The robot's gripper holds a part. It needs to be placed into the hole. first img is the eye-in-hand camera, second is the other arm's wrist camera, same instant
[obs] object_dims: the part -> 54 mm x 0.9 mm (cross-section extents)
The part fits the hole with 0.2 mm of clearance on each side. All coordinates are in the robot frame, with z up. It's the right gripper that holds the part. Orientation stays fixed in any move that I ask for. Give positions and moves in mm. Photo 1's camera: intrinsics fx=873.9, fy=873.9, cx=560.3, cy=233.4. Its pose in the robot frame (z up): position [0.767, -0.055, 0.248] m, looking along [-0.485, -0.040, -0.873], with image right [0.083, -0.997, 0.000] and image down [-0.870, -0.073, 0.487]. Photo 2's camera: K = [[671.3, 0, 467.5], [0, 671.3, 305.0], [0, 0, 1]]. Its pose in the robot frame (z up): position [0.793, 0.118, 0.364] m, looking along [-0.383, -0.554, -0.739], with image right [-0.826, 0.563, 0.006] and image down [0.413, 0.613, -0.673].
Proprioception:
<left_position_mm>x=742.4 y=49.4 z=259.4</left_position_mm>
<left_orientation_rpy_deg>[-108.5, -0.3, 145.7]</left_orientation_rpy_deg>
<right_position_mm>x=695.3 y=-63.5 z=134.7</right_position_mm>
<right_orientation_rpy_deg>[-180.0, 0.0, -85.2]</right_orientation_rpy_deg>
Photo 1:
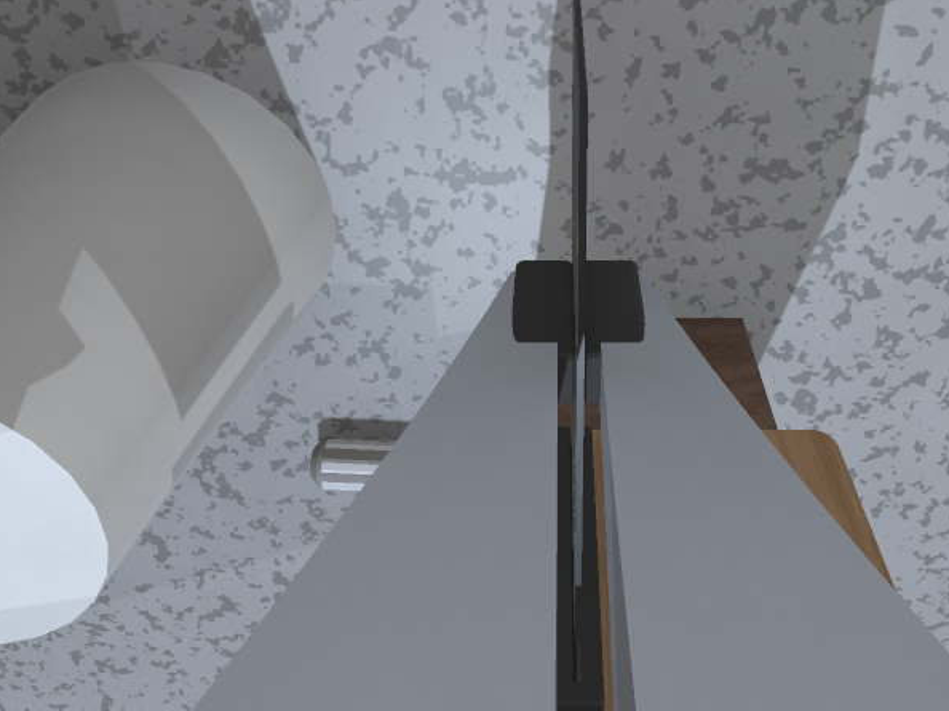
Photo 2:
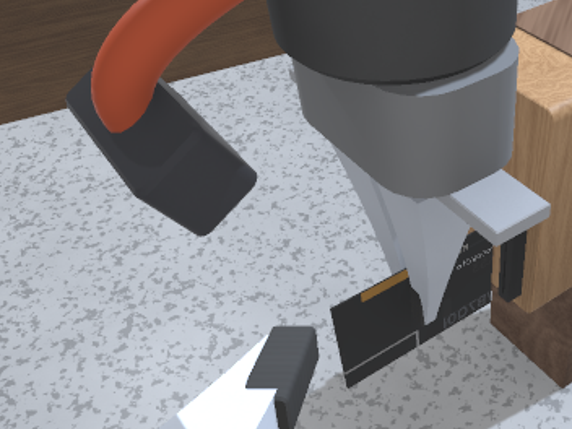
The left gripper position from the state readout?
x=742.4 y=49.4 z=259.4
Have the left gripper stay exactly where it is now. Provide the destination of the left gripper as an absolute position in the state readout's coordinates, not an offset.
x=742.4 y=49.4 z=259.4
